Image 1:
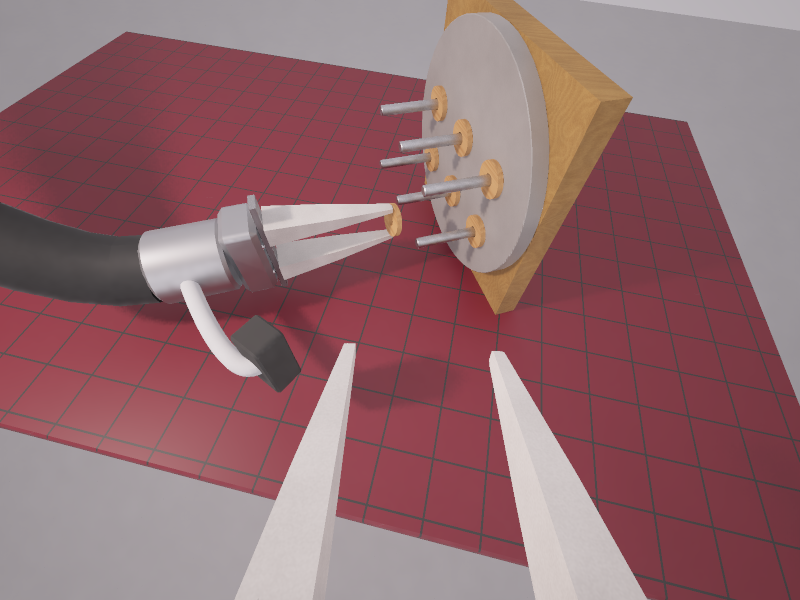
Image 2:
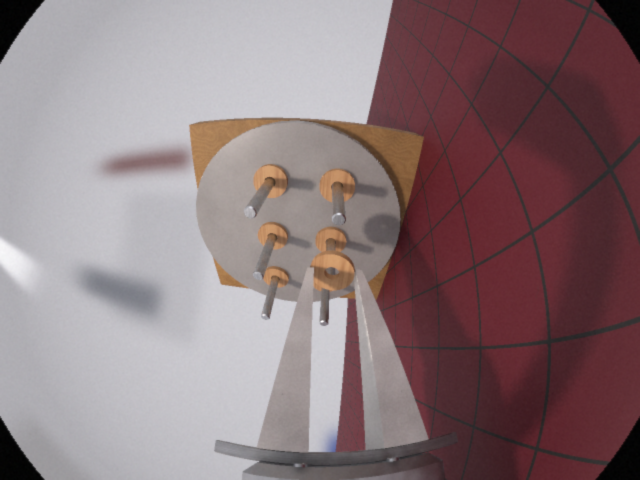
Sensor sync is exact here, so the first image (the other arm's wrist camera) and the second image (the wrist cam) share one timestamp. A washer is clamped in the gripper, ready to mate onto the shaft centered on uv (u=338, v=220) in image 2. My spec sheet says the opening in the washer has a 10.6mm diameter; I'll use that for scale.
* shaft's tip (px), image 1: [416, 243]
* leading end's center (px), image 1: [395, 219]
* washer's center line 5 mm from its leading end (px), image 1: [390, 220]
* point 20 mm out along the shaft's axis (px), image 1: [395, 247]
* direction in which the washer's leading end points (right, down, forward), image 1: [0.90, -0.22, 0.37]
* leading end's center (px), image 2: [332, 269]
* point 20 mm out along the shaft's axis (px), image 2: [339, 237]
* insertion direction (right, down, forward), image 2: [0.05, -0.58, 0.81]
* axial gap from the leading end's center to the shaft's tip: 9.7 mm
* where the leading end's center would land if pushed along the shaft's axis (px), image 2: [332, 260]
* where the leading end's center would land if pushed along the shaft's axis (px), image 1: [404, 217]
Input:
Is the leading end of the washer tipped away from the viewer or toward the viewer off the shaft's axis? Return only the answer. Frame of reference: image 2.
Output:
away
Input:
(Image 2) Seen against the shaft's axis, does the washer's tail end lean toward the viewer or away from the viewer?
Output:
toward
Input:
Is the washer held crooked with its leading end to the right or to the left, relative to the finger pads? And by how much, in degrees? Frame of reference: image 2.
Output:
Unclear from this view: somewhere between 5 degrees left and 28 degrees right. I'd look again from closer, or from another side.
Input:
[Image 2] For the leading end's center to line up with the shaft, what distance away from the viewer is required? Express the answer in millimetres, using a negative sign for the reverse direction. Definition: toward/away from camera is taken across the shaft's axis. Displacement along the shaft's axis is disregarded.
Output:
-33.8
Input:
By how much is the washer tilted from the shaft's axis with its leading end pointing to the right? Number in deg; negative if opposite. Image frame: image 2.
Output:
7
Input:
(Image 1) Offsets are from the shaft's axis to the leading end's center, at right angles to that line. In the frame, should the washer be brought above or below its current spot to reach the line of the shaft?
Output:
Below
